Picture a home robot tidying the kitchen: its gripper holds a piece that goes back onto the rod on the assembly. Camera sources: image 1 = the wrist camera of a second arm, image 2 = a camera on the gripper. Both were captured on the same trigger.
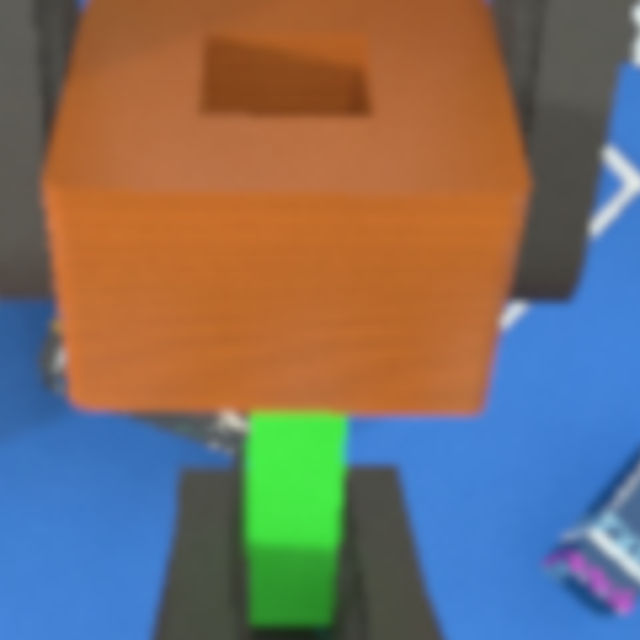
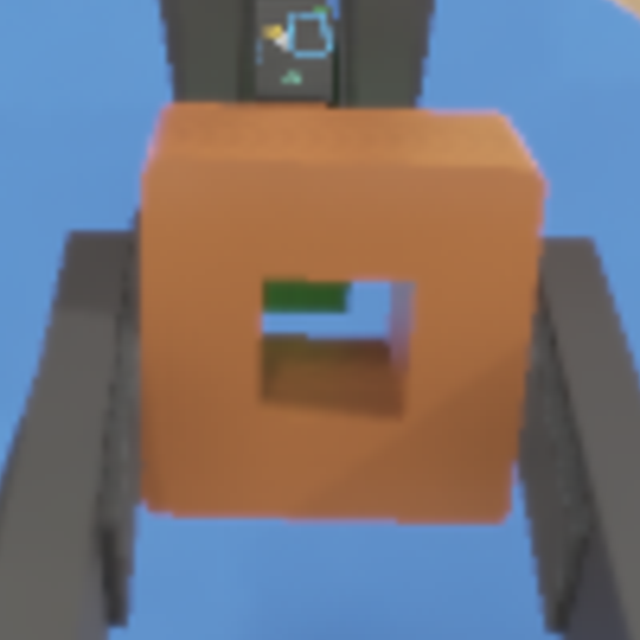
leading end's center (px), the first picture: (278, 292)
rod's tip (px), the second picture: (305, 273)
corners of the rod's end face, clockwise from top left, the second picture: (268, 237), (345, 238), (342, 309), (267, 308)
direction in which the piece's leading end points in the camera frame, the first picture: [0.01, 0.66, 0.75]
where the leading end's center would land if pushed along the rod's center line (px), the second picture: (326, 272)
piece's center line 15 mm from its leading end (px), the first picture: (285, 82)
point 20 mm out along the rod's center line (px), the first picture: (312, 1)
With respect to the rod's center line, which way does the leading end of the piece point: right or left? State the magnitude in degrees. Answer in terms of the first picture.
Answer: left, 0.4°
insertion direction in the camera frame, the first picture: [0.02, 0.67, 0.74]
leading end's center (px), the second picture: (326, 274)
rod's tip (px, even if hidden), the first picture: (300, 295)
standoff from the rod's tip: 0.4 mm
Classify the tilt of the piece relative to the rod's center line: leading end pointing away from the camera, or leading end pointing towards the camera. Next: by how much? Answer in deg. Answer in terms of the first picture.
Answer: away, 0.6°
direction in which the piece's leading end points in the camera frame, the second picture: [0.00, -0.40, 0.92]
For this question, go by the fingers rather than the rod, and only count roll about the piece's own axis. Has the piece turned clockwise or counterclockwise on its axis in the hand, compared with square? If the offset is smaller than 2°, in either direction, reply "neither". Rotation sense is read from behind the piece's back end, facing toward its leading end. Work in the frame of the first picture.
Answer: neither
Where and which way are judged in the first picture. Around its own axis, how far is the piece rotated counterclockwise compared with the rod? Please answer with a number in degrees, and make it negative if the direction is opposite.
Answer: -1.0
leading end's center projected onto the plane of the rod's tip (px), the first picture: (278, 296)
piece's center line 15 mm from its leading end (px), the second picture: (334, 348)
